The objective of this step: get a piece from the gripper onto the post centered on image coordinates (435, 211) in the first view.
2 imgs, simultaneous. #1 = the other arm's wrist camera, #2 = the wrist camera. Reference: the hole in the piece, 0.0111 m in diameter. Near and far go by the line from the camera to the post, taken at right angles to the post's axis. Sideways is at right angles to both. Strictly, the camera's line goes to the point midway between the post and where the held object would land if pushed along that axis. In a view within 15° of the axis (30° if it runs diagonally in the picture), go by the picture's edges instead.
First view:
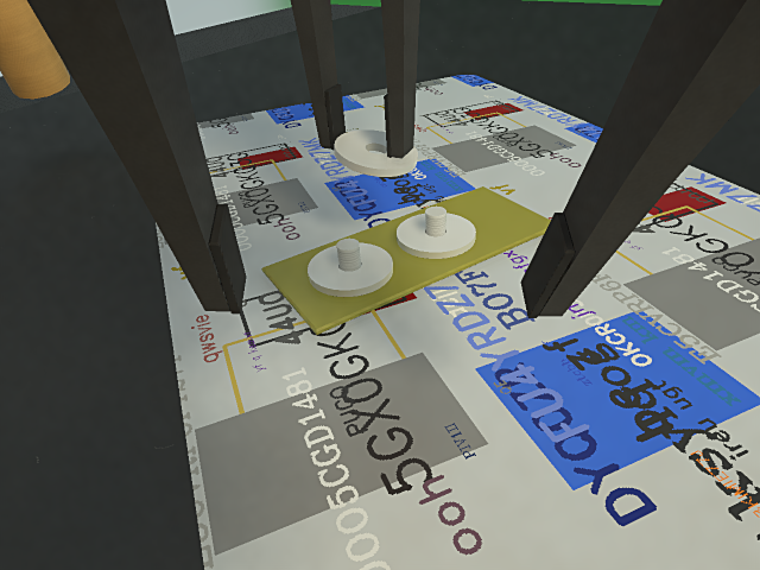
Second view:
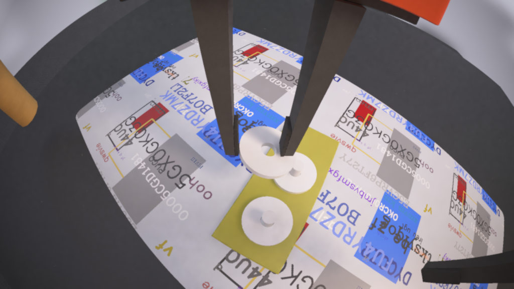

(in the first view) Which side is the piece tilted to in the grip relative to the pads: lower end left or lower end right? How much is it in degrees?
Unclear from this view: probably between 17.0° left and 21.0° right. I'd look again from closer, or from another side.

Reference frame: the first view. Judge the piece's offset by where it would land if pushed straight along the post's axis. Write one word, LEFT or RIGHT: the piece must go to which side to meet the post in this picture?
RIGHT

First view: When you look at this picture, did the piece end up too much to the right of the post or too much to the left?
left

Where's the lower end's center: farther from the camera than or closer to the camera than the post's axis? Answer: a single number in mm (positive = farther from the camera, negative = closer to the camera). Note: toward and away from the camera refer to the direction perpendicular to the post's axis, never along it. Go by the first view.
7.8

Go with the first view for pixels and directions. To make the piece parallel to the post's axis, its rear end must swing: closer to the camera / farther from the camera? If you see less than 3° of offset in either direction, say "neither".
Farther

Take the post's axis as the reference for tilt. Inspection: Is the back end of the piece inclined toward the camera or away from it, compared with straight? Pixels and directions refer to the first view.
The back end is inclined 4.4° toward the camera.
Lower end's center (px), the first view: (375, 156)
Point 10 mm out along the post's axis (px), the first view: (435, 193)
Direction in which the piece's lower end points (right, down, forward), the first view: [-0.14, 0.75, 0.64]
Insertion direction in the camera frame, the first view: [0.06, 0.81, 0.58]
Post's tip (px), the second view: (298, 165)
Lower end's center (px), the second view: (266, 152)
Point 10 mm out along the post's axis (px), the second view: (300, 159)
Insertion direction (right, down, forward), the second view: [-0.06, 0.56, 0.83]
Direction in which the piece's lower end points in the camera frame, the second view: [-0.27, 0.56, 0.79]
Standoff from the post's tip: 27.4 mm
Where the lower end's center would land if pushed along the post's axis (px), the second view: (263, 170)
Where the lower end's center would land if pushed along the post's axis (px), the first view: (379, 206)
